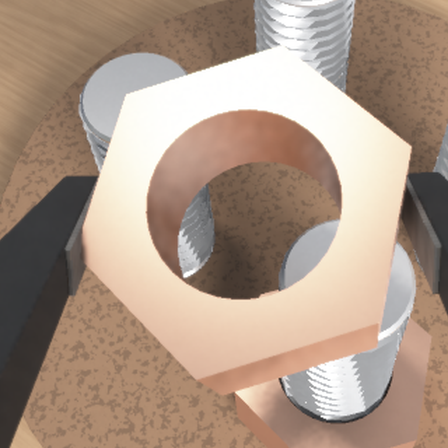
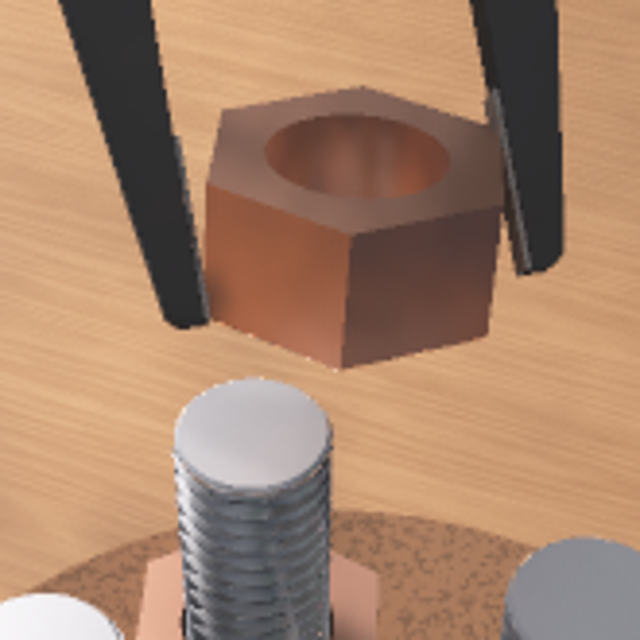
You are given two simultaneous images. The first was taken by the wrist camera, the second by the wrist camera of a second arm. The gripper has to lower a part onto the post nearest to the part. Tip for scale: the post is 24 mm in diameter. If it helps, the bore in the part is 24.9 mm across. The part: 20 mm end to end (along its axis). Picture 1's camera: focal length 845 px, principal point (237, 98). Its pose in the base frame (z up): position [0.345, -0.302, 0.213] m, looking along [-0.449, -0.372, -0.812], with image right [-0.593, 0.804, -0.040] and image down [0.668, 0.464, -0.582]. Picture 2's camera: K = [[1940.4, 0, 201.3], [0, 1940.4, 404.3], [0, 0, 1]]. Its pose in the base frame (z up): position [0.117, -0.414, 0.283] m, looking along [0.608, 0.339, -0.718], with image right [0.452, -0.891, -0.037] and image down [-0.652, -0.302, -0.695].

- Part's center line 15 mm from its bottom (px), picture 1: (248, 212)

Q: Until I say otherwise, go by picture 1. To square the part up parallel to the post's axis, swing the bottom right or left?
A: Left

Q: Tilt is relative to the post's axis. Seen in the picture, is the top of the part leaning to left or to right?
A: left

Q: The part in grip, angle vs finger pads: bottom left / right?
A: Right
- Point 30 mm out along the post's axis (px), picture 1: (361, 191)
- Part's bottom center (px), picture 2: (347, 286)
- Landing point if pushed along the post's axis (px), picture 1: (263, 300)
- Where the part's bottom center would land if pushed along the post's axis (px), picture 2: (344, 398)
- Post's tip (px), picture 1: (348, 277)

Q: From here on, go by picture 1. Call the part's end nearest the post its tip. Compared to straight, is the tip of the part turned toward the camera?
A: No

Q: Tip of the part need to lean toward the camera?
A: Yes

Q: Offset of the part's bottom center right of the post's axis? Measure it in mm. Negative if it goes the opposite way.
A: -14.1

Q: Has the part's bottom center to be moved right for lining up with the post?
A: Yes
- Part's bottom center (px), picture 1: (260, 241)
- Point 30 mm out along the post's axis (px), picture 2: (248, 278)
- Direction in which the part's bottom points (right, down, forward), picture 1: [0.14, 0.41, 0.90]
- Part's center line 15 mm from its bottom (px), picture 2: (354, 191)
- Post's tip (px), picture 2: (252, 431)

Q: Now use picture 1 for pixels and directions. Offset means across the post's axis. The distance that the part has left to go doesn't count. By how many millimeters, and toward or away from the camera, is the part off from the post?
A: 5.3 mm toward the camera.

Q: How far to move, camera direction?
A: 5.3 mm away from the camera.

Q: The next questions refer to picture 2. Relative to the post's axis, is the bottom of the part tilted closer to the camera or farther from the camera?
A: Closer

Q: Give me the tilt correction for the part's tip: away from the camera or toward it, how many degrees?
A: Away from the camera, 12°
